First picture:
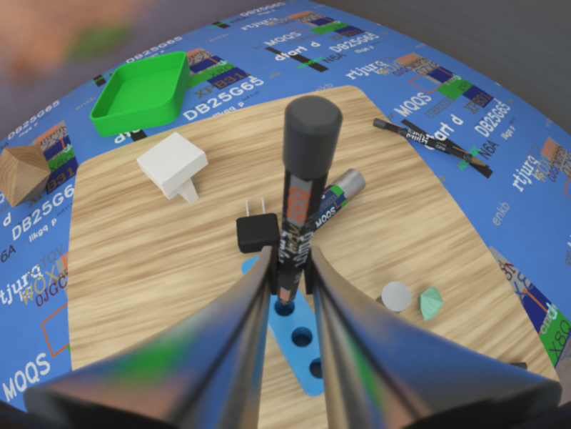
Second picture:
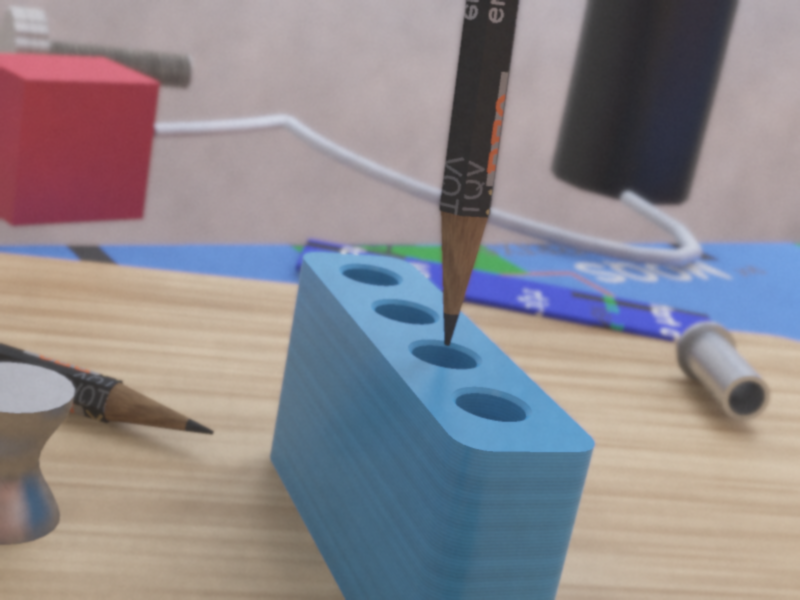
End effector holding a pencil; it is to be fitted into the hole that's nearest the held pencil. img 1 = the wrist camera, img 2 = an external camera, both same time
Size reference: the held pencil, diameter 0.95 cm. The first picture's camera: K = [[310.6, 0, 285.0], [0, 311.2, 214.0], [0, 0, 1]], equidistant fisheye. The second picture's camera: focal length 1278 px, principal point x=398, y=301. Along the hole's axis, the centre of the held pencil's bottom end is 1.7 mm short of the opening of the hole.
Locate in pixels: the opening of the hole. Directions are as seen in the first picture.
x=284, y=306
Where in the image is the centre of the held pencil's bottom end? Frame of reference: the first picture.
x=284, y=304
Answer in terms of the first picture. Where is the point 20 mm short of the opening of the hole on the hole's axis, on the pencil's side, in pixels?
x=282, y=293
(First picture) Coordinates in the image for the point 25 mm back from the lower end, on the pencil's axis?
x=286, y=293
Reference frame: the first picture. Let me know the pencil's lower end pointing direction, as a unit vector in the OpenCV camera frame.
[-0.04, 0.49, 0.87]
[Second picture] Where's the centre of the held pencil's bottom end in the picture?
x=447, y=345
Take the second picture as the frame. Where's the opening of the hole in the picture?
x=445, y=354
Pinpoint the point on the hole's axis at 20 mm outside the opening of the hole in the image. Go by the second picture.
x=468, y=241
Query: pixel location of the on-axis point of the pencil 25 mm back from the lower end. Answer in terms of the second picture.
x=466, y=198
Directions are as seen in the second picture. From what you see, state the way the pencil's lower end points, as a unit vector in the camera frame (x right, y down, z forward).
[-0.12, 0.97, 0.22]
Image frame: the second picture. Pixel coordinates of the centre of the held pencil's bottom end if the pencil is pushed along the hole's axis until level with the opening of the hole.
x=445, y=354
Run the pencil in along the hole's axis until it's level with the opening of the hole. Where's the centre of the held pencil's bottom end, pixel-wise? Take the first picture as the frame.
x=284, y=305
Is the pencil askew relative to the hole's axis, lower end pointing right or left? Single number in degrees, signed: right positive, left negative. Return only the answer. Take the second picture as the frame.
4.1
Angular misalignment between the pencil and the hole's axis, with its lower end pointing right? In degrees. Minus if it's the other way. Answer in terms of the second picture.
4.1
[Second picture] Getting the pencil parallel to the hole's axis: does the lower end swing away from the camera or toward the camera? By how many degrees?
5.2° away
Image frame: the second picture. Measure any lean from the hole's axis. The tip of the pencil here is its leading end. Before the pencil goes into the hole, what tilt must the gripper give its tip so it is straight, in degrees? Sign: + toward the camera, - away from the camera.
-5.2°
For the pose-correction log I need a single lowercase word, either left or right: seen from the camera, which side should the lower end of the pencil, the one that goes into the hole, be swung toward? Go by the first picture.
right
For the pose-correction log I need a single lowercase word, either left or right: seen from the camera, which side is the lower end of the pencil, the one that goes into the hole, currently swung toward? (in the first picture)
left
